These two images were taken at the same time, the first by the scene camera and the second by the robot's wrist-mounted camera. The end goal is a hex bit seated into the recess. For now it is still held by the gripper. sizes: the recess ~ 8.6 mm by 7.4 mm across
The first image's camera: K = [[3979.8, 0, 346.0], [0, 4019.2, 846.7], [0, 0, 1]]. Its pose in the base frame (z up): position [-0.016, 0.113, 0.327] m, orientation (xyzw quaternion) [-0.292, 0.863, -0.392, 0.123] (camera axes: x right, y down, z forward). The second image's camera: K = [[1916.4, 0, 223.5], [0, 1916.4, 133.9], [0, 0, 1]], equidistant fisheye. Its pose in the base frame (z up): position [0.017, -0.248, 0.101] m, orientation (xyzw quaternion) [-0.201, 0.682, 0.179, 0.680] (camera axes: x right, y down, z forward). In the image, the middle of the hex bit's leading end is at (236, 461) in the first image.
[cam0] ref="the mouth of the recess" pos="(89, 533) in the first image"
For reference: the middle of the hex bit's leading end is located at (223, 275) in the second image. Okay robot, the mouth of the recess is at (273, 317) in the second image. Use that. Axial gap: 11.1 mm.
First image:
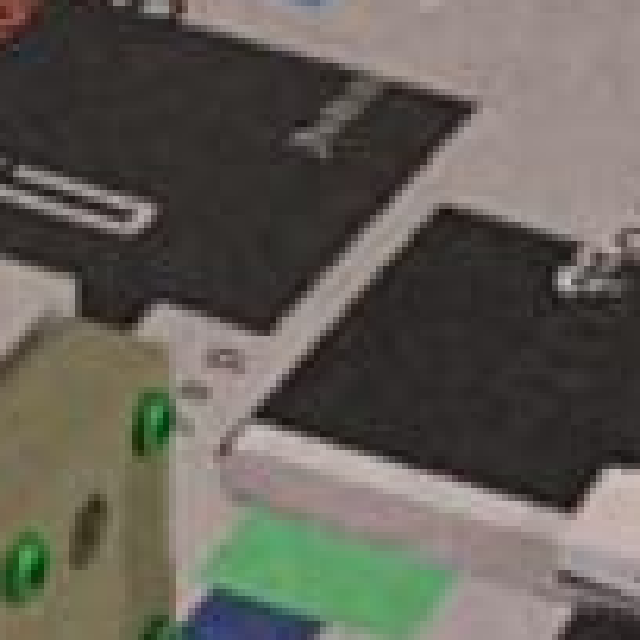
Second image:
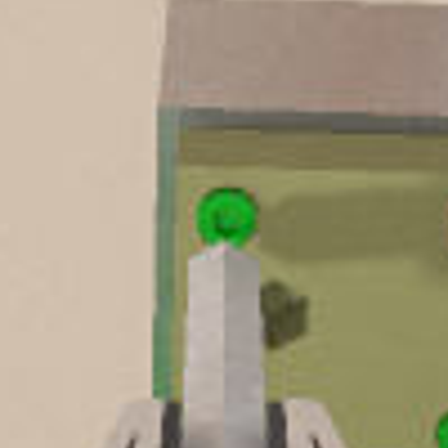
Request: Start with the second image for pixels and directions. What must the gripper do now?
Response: Move the hex bit 5 mm right and 10 mm away from the camera. Then push it straight in.
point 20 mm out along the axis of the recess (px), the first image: (274, 591)
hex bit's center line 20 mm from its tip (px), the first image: (424, 517)
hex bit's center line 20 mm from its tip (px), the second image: (223, 361)
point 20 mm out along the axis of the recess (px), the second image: (278, 400)
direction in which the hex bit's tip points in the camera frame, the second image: [0.00, -0.33, 0.94]
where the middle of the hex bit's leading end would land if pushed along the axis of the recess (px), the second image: (223, 234)
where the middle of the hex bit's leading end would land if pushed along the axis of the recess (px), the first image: (135, 431)
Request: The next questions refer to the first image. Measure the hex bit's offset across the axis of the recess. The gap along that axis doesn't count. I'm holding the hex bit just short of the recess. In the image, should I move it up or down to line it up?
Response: down
